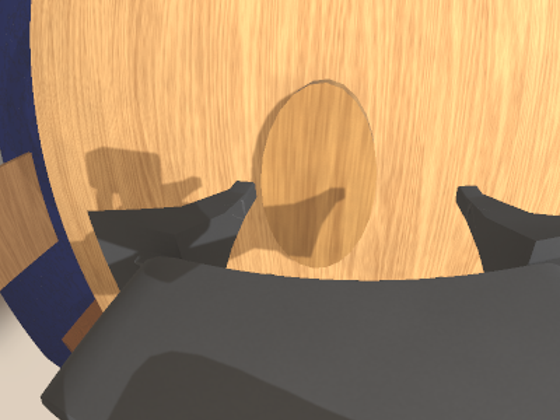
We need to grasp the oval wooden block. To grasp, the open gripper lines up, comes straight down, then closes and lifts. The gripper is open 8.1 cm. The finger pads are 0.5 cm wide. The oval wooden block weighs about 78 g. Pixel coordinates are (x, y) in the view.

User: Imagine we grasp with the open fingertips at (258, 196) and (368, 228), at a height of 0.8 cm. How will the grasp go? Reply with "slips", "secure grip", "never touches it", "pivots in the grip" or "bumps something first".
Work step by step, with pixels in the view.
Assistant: Way in: clear.
The fingers overlap it by 0.8 cm from their tips.
Width at the pads: 7.1 cm
Once gripped, the pads press on it about 10° from head-on.
Weight: about 78 g
Center of mass: (318, 183), 2.5 cm horizontally from the middle of where it's gripped
The pads can hold that.
Answer: secure grip
